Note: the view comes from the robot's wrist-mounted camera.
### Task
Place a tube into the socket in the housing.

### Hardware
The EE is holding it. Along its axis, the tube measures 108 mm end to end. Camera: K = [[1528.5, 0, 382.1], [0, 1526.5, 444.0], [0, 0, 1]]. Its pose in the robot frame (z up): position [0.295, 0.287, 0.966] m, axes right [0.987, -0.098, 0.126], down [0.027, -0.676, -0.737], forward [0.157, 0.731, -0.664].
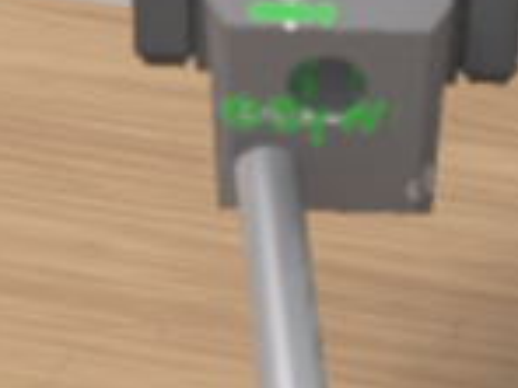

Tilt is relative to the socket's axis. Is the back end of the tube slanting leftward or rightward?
It slants rightward.
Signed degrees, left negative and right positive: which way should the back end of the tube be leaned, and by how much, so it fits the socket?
-7°
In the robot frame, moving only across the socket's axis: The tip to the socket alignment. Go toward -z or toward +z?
+z
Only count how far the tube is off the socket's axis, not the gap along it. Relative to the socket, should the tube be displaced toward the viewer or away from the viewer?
Toward the viewer
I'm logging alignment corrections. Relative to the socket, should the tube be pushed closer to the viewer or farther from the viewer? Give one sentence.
It should be pushed closer to the viewer.
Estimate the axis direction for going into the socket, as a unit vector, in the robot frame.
[0.07, 0.98, 0.19]
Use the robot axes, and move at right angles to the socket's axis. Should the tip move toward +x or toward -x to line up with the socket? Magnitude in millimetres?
5.2 mm +x
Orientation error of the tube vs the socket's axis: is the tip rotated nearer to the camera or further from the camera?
nearer
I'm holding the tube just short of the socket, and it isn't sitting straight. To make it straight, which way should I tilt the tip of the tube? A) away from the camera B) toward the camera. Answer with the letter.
A
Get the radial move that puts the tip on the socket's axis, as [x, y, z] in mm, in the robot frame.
[5.2, -2.5, 10.8]
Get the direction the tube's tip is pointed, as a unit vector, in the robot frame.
[-0.07, 0.95, 0.30]
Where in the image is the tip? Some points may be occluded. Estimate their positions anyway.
(267, 168)
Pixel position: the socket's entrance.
(327, 89)
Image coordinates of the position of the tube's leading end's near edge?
(268, 146)
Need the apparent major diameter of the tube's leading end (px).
65
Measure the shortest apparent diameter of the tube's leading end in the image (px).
42
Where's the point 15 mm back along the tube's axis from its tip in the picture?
(279, 280)
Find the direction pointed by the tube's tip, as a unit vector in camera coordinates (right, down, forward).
[-0.12, -0.87, 0.48]
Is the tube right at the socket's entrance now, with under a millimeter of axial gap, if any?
yes
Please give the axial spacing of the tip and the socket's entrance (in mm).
0.8
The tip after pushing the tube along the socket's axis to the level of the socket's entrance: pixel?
(268, 163)
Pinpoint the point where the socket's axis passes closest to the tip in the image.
(327, 94)
